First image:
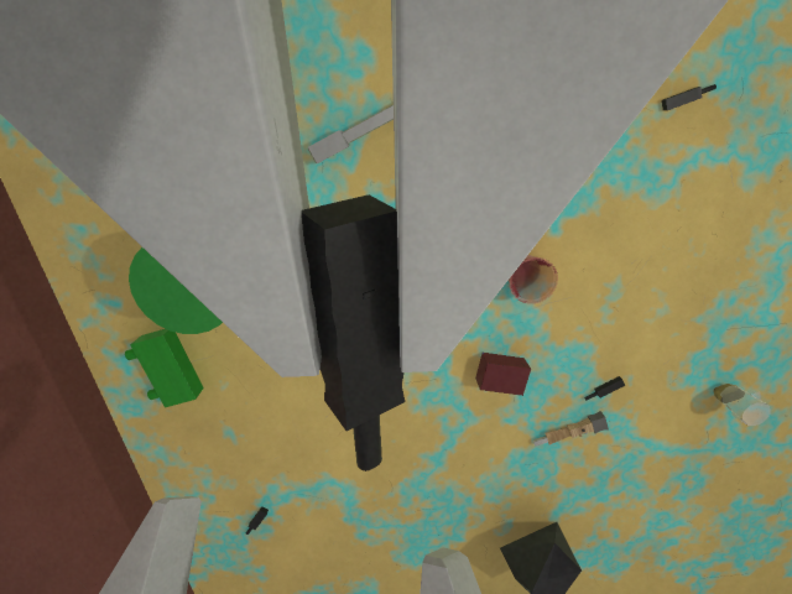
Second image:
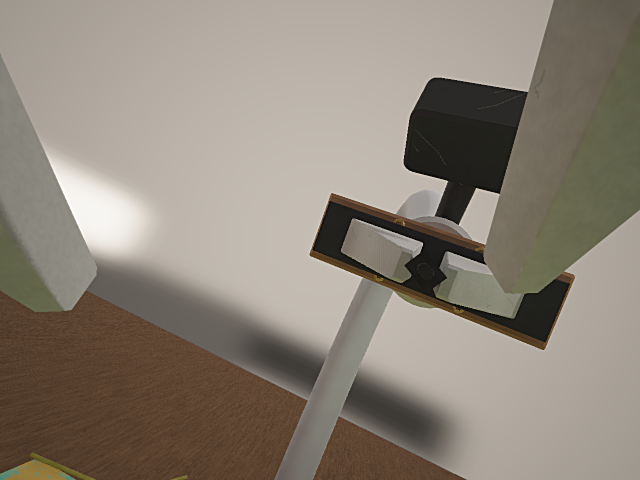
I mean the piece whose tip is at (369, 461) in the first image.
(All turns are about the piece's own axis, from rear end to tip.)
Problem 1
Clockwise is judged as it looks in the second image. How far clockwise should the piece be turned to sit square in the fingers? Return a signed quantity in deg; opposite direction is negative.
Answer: -31

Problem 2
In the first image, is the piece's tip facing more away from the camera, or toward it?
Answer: away

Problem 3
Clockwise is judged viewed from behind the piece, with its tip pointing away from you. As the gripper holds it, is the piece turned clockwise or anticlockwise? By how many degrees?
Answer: 31° anticlockwise

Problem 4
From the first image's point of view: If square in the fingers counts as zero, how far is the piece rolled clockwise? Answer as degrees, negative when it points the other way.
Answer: -31

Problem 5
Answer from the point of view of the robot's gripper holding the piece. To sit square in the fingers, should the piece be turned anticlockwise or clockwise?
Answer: clockwise
